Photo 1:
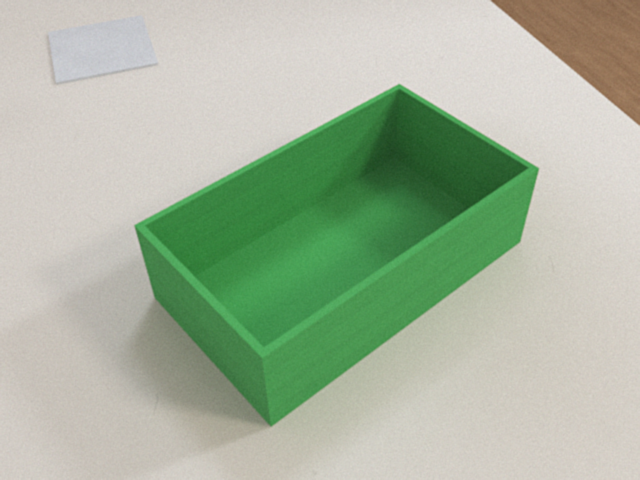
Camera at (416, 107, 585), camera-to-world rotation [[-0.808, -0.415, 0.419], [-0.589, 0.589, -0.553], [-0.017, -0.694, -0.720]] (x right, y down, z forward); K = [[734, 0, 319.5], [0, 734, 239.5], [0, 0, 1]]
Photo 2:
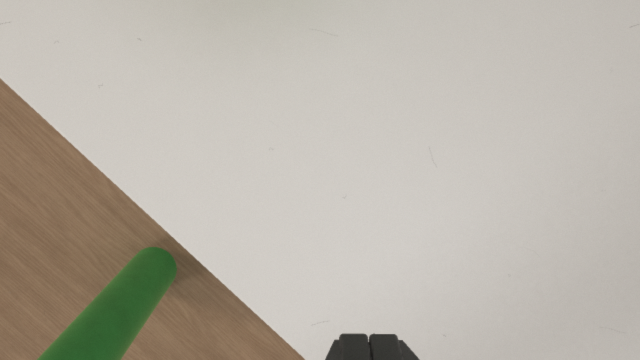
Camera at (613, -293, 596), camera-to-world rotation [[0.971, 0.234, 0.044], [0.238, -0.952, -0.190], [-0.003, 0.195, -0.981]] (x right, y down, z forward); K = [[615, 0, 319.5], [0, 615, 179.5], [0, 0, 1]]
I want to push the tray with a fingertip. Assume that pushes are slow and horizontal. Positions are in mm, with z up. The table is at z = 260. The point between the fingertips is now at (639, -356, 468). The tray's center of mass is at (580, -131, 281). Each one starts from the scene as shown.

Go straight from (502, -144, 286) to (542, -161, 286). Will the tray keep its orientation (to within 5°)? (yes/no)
no

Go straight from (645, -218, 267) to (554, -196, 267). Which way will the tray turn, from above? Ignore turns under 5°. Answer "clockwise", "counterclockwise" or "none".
clockwise

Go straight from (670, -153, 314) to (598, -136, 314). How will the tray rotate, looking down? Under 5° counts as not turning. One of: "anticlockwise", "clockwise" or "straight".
straight

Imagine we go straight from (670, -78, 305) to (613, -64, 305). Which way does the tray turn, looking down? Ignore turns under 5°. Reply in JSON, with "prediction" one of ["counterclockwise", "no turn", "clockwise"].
{"prediction": "counterclockwise"}

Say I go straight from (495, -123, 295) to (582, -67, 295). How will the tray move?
It slides, and turns clockwise by about 25° (seen from above).
